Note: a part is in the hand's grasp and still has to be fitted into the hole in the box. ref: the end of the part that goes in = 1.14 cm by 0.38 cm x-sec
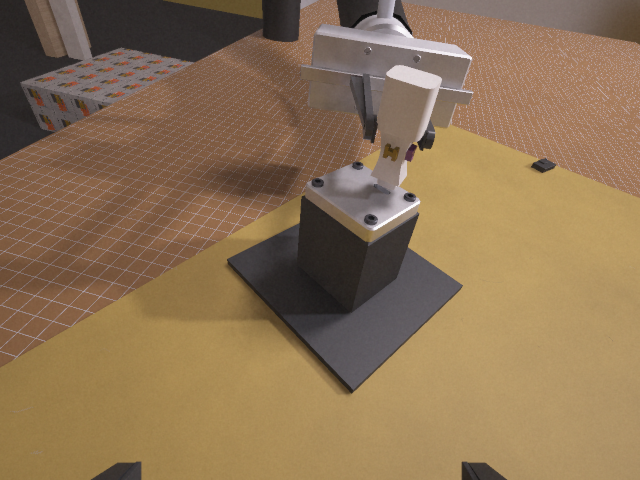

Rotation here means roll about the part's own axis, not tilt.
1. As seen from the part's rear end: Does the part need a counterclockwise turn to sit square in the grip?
yes

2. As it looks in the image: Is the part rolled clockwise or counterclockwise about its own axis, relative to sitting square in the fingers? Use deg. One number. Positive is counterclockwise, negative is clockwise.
-25

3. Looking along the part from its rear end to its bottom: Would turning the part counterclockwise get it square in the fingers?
yes
